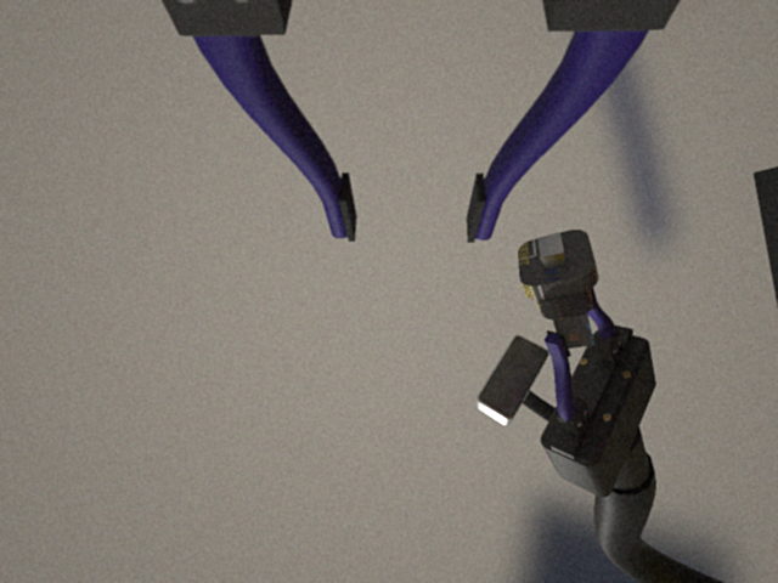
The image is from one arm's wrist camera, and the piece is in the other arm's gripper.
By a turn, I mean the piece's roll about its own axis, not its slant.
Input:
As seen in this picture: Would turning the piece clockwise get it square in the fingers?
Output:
yes

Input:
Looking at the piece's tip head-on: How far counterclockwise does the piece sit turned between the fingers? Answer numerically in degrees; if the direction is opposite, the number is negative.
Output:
30

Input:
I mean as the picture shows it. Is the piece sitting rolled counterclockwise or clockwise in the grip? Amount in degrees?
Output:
counterclockwise, 30°
